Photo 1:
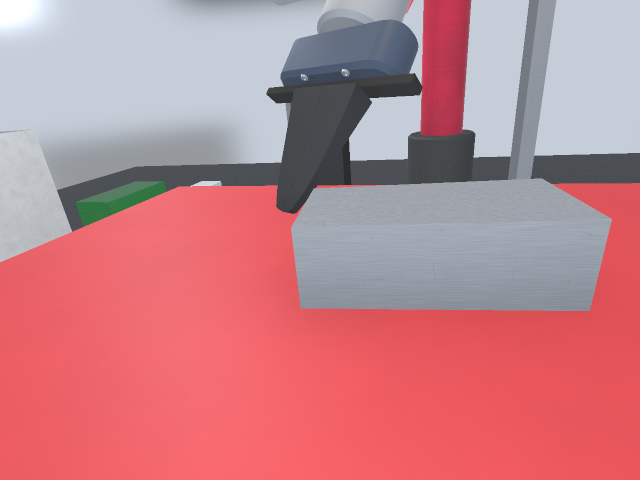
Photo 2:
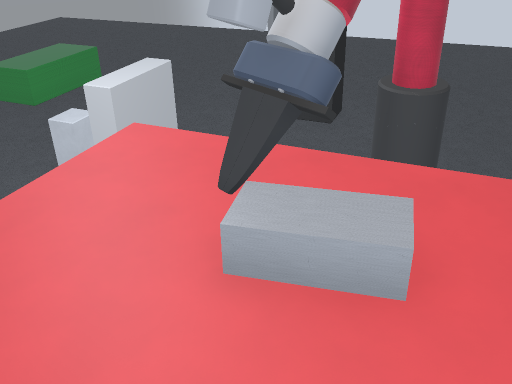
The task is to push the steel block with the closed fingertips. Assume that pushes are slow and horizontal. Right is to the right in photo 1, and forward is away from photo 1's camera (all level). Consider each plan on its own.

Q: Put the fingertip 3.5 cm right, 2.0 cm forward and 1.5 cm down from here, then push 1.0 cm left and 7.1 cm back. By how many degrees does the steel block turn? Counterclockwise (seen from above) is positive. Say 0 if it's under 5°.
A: 29

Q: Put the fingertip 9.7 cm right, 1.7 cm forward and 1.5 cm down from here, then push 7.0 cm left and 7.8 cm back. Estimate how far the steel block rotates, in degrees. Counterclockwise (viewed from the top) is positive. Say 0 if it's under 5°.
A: 37

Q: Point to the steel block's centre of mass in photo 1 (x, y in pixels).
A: (428, 239)

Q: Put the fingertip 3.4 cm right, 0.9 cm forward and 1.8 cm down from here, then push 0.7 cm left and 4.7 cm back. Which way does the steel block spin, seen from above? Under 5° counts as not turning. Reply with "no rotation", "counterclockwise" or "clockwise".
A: counterclockwise

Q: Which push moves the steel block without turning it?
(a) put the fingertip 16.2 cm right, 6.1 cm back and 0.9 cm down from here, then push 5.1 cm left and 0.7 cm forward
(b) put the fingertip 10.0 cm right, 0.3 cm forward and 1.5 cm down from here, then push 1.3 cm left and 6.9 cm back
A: (a)

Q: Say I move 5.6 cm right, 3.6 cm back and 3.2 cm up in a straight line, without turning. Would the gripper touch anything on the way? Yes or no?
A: Yes

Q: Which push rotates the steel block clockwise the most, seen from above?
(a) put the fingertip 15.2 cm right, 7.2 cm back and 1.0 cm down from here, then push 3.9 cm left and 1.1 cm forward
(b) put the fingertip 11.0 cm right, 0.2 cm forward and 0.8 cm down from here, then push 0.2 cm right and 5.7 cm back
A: (b)
